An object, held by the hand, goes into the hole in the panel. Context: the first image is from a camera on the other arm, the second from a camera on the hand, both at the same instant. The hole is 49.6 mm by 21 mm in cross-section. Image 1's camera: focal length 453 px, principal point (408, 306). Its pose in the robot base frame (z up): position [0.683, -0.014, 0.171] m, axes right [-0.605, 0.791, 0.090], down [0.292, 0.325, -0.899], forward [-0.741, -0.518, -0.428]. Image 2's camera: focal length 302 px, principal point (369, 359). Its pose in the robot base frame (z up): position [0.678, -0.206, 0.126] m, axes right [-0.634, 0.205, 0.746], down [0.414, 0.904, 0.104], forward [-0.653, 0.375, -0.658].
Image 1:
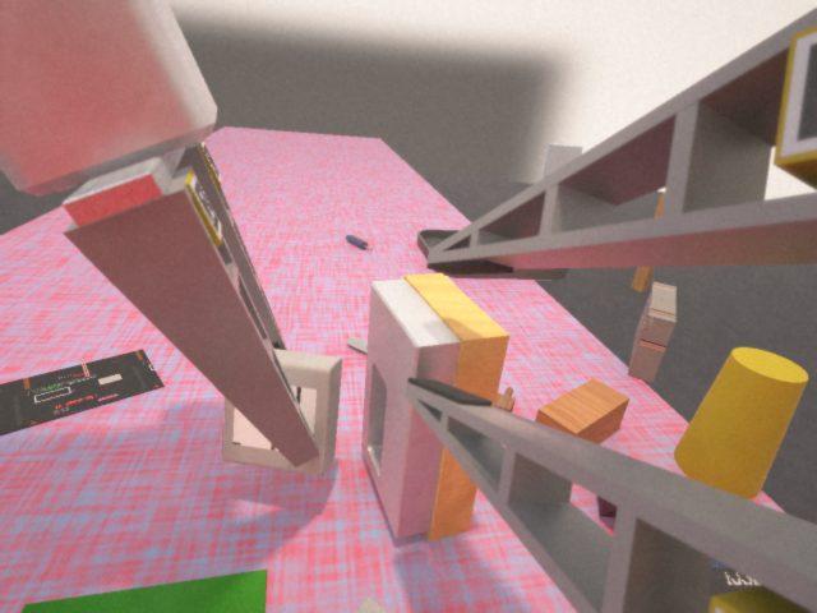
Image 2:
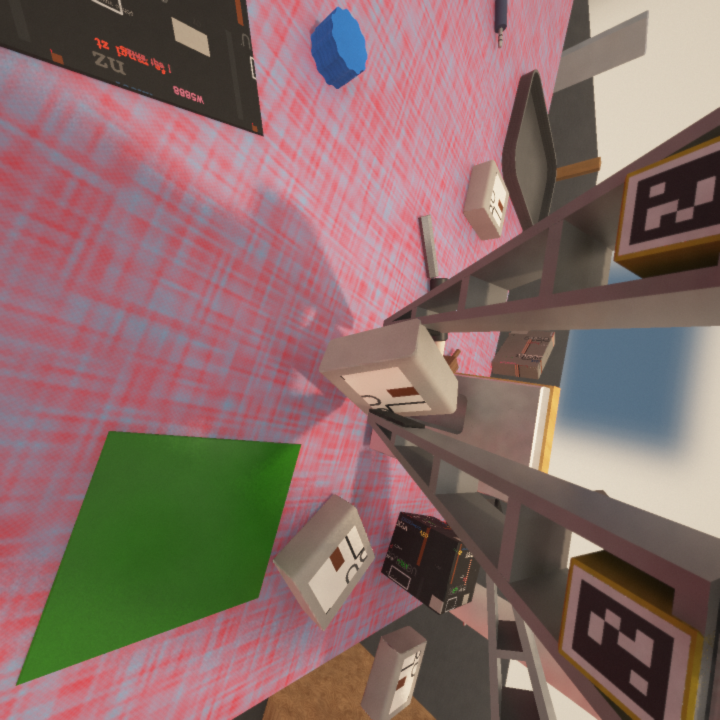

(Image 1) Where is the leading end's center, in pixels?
(333, 415)

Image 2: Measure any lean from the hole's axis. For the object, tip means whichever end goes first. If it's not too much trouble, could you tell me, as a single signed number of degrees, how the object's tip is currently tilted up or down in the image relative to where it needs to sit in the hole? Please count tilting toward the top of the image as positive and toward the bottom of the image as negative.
-28°

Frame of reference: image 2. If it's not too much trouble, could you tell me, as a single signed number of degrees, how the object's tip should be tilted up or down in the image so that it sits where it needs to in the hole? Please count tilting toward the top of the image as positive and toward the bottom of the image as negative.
+28°

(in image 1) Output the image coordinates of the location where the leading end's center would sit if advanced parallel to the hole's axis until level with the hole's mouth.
(374, 409)

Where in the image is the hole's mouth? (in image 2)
(423, 405)

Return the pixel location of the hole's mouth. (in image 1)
(376, 420)

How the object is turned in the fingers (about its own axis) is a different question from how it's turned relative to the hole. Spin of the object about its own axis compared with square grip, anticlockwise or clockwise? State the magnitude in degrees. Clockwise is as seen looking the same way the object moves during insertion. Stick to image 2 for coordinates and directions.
Anticlockwise, 18 degrees

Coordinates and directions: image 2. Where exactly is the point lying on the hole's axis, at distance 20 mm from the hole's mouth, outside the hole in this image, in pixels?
(403, 405)

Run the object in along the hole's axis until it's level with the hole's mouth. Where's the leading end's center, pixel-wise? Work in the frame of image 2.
(429, 400)

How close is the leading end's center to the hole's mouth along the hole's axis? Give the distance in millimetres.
18.5 mm

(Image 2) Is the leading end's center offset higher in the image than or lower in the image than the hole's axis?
Higher

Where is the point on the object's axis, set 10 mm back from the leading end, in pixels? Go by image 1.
(310, 412)

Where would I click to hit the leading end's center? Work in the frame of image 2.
(411, 399)

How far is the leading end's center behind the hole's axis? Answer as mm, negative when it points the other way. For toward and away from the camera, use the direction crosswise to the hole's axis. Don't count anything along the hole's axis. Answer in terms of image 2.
-3.7

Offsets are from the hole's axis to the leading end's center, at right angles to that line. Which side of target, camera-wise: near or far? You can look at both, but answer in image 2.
Near.

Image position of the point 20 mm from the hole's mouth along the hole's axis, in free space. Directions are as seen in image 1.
(331, 427)

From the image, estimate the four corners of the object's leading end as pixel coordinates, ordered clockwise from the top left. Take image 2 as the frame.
(376, 388), (457, 379), (455, 413), (369, 418)

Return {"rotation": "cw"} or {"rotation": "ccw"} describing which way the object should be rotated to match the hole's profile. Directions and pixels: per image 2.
{"rotation": "cw"}

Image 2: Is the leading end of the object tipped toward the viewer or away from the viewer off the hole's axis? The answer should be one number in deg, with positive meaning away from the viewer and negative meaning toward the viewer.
3

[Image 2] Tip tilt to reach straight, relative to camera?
3° toward the camera.

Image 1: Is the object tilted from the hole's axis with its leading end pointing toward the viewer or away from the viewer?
Toward

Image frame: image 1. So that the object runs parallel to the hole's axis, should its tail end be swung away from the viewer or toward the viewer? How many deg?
Toward, 23 degrees
